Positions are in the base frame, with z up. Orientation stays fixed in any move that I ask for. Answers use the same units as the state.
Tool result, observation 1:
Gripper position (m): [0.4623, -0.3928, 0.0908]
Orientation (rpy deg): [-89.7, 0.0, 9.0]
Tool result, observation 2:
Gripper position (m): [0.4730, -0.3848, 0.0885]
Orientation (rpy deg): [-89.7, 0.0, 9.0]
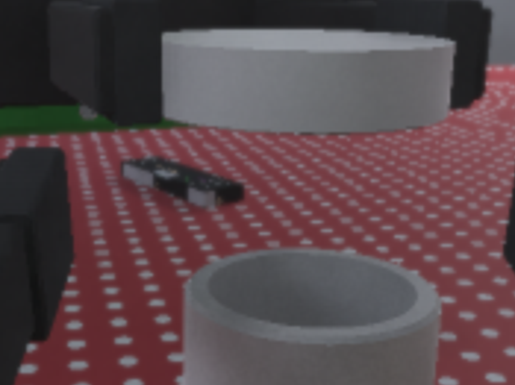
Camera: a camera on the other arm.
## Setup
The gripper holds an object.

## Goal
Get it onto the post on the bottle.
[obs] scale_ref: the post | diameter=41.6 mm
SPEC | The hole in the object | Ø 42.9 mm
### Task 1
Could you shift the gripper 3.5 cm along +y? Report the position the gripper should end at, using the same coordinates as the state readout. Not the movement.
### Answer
[0.4730, -0.3498, 0.0885]
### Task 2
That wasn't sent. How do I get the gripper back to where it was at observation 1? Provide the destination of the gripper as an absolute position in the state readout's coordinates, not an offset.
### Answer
[0.4623, -0.3928, 0.0908]
